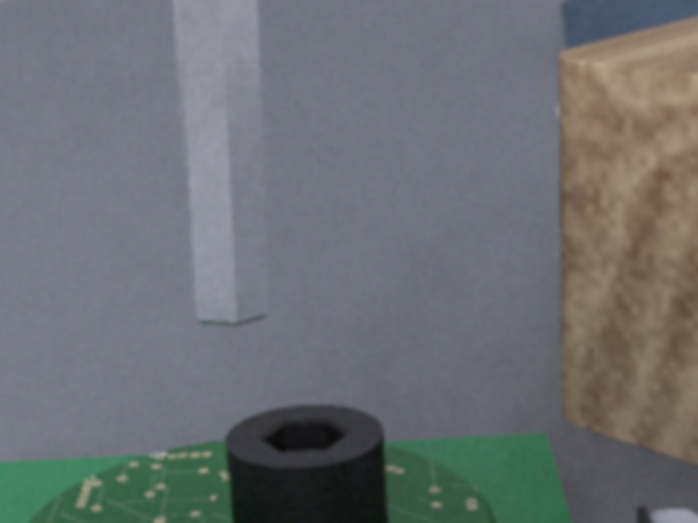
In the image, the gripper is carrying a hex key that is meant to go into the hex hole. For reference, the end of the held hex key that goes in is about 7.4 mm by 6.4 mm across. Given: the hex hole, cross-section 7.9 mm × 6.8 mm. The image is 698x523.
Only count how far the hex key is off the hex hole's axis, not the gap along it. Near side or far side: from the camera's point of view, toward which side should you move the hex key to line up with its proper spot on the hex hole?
Far side
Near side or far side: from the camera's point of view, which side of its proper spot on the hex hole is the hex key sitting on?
Near side
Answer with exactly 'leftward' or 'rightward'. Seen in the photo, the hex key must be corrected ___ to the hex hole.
rightward
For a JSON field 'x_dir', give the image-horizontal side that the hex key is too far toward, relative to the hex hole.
left
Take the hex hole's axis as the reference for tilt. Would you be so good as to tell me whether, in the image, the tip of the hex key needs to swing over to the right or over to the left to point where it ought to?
It needs to swing 2° over to the right.
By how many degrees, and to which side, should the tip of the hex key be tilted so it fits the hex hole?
2° to the right
